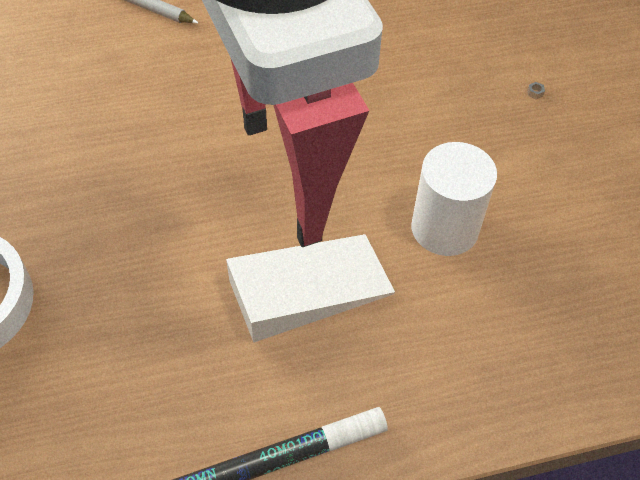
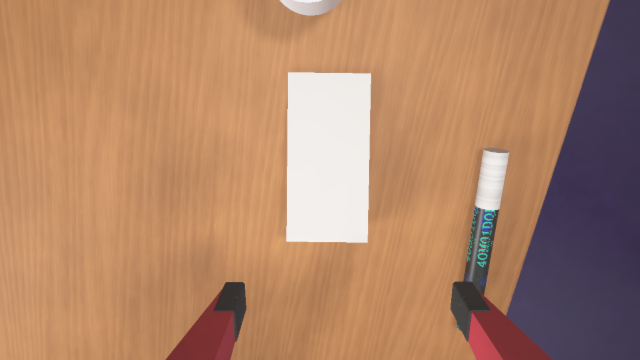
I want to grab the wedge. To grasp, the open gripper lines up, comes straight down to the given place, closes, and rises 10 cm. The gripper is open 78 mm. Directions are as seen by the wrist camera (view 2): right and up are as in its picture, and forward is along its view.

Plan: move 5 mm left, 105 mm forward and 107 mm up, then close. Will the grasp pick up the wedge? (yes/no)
no

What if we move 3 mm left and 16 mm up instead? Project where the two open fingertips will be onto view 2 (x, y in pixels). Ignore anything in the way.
(237, 254) and (442, 254)

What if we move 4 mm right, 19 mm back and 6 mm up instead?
(247, 293) and (480, 293)

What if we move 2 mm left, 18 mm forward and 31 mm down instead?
(248, 356) and (432, 356)

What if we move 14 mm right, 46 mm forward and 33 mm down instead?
(291, 337) and (450, 337)

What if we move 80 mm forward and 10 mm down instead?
(270, 274) and (406, 274)
